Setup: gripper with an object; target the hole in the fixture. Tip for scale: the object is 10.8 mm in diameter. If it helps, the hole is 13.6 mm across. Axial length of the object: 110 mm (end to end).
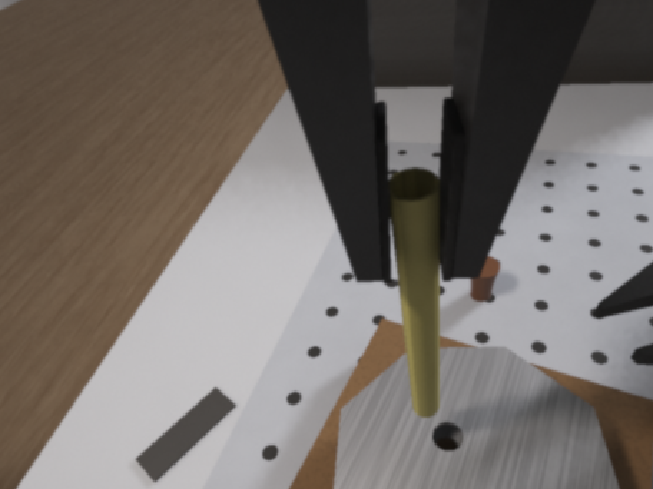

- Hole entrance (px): [447, 436]
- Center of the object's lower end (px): [425, 404]
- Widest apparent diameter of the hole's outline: 32 px
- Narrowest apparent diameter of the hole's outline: 29 px
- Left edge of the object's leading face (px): [412, 403]
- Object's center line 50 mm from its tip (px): [422, 338]
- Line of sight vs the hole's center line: 23.5°
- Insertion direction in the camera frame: [0.10, 0.65, 0.75]
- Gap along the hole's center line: 28 mm
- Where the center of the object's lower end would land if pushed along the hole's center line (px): [426, 433]
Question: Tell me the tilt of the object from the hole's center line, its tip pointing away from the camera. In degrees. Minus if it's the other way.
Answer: 3.6
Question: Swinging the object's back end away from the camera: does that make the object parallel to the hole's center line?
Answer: Yes
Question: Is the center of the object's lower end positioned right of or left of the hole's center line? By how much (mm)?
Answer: Left, 10 mm
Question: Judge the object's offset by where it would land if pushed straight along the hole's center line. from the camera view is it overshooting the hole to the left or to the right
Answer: to the left
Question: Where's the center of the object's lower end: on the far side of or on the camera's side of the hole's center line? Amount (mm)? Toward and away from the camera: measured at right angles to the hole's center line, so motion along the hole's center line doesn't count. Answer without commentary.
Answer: 0 mm
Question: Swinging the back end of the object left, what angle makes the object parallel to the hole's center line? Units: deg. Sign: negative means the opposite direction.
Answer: -0.9
